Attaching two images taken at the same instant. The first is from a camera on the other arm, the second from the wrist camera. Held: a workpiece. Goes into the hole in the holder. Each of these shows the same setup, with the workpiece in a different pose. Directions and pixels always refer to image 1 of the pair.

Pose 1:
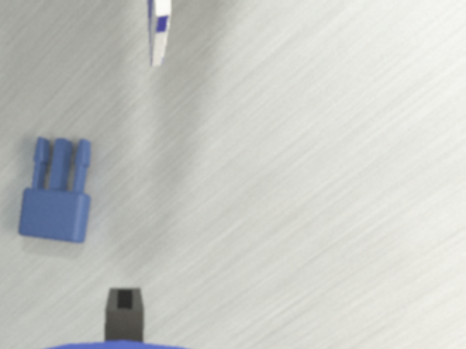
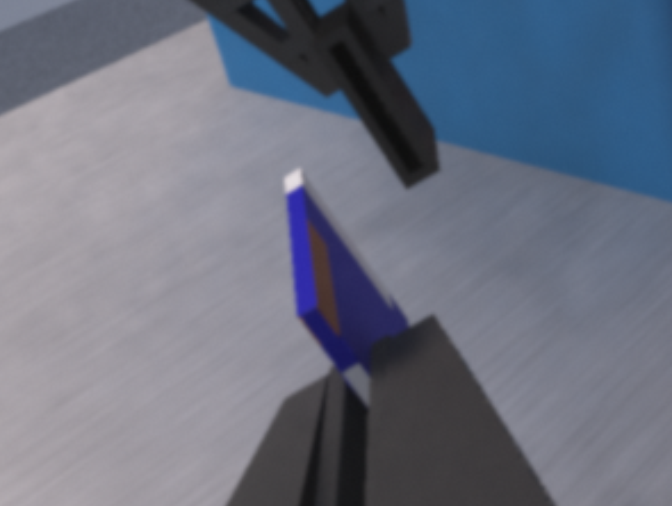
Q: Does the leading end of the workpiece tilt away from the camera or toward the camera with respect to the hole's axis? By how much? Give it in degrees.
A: toward, 6°
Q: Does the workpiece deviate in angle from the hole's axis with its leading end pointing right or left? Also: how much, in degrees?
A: right, 5°
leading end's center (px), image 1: (159, 43)
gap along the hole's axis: 44.4 mm

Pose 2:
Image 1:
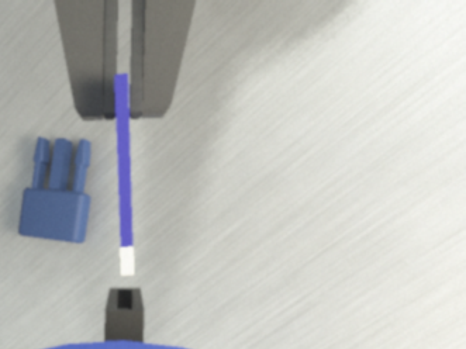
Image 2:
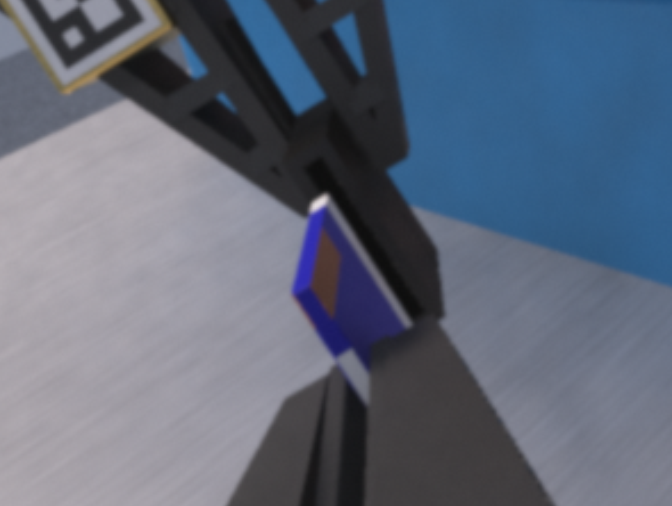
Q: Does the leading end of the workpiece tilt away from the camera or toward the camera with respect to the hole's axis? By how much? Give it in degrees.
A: away, 4°
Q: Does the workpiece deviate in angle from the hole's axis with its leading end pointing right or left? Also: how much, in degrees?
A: right, 3°
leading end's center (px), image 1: (127, 263)
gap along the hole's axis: 6.1 mm
